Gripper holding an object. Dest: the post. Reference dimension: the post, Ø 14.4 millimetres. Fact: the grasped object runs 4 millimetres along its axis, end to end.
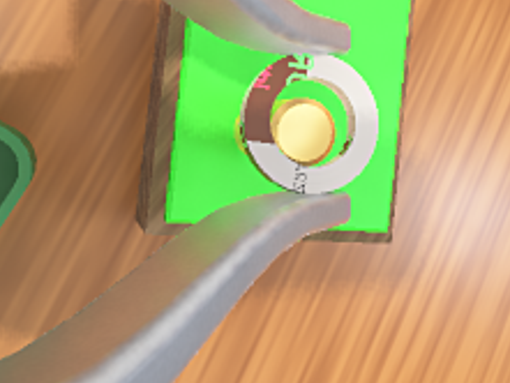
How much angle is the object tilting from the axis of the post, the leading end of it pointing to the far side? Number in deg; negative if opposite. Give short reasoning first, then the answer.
Leading end at (307, 123)
10 mm back along its center line: (324, 119)
If it were straight, that would be at (325, 123)
The difference has a component of 0.3 px to the near side
At about 5.03 px/mm, that's 0.3 / 5.03 = 0.1 mm
Its back end leans asin(0.1 / 10) = 1° that way, so its leading end points to the far side
Final answer: 1
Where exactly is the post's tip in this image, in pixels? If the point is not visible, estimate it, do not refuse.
(305, 132)
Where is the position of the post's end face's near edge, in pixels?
(277, 132)
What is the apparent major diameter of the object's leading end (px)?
138 px
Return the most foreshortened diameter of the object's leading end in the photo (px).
130 px
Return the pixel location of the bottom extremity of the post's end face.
(304, 161)
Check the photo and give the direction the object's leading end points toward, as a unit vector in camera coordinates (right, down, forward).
[-0.40, 0.08, 0.91]
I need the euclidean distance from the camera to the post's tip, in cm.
13.4 cm
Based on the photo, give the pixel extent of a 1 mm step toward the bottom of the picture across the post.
4.9
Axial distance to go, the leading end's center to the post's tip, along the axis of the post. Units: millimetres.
2.5 mm
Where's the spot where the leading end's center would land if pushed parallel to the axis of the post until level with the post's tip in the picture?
(303, 123)
